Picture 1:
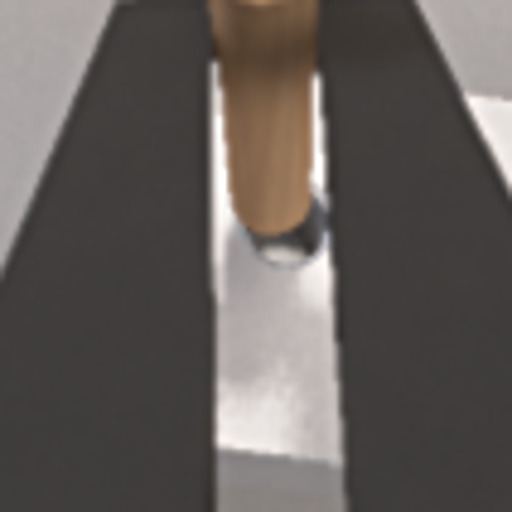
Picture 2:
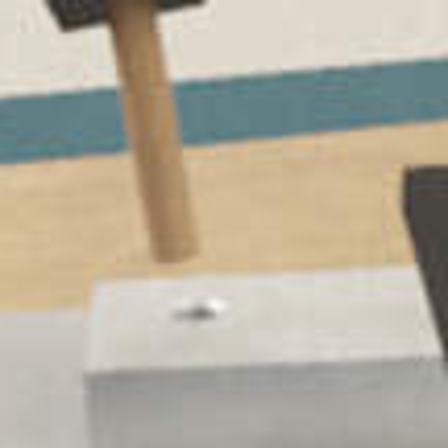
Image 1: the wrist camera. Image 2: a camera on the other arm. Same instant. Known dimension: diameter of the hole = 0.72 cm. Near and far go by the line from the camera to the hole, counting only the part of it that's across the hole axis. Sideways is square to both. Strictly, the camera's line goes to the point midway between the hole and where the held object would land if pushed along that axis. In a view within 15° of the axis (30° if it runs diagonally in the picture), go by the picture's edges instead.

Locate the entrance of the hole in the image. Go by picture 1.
[288, 220]
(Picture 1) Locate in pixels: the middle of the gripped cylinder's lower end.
[270, 193]
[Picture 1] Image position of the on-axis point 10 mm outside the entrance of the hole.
[303, 187]
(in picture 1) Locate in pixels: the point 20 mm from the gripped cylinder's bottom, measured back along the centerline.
[267, 114]
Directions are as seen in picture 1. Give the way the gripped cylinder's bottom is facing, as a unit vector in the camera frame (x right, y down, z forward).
[-0.03, 0.42, 0.90]
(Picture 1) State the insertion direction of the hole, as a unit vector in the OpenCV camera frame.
[-0.16, 0.42, 0.89]
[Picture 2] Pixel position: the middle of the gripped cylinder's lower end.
[176, 255]
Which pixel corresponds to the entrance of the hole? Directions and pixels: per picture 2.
[196, 310]
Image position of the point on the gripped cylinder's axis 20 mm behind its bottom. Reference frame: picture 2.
[151, 121]
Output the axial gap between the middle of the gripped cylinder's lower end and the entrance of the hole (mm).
8.8
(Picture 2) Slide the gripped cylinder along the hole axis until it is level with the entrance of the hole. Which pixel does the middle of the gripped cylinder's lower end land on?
[178, 313]
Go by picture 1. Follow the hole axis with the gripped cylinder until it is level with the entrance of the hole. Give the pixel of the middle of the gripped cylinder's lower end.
[258, 222]
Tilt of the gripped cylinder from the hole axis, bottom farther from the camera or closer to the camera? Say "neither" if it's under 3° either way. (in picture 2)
neither
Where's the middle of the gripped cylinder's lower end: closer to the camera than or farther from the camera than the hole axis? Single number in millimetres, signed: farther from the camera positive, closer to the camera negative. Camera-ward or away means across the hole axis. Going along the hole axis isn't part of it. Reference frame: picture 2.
-0.5
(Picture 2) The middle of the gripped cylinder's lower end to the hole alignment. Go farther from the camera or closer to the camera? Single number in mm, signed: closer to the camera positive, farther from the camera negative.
-0.5
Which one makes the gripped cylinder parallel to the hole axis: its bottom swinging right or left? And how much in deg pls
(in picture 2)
7° left
